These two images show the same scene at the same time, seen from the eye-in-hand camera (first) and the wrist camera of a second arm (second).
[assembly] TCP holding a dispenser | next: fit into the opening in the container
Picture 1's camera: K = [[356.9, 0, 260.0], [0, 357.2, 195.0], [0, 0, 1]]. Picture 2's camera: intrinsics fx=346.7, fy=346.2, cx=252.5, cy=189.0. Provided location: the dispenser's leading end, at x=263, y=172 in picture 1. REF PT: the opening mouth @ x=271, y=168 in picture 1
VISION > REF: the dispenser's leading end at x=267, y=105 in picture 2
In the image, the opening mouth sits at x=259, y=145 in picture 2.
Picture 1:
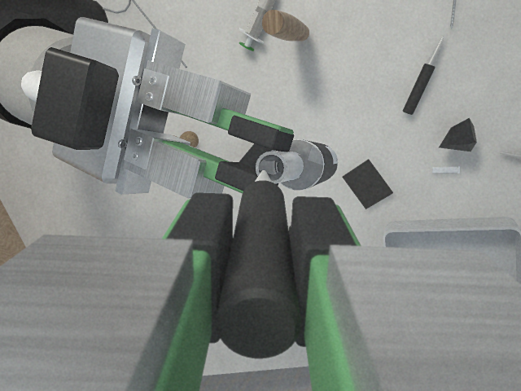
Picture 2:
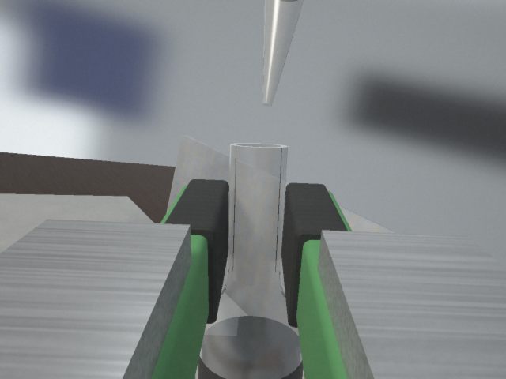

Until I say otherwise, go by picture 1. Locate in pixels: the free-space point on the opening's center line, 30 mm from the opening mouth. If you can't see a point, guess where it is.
x=244, y=170
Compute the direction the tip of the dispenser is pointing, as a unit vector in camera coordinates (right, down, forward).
[0.02, -0.33, 0.95]
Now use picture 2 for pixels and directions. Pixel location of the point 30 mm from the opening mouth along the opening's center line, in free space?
x=264, y=7
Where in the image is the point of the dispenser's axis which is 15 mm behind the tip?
x=276, y=46
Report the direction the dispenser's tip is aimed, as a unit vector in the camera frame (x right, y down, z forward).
[-0.16, 0.97, -0.16]
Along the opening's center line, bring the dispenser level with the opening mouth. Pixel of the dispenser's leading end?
x=265, y=145
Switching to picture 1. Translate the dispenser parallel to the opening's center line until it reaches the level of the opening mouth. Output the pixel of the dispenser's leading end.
x=270, y=171
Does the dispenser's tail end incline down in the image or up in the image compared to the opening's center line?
down
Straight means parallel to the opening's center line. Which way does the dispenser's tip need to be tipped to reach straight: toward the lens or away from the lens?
Toward the lens, by 16°.
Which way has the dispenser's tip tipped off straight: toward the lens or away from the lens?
Away from the lens, by 16°.
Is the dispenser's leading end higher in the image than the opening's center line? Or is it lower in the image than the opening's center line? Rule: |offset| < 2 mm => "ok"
ok
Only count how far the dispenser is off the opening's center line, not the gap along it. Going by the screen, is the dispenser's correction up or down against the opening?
The correction is up on the screen.
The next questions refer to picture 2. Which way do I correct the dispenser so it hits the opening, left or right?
left
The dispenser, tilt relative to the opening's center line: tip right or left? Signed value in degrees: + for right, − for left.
-7
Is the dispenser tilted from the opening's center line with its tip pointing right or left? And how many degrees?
7° left
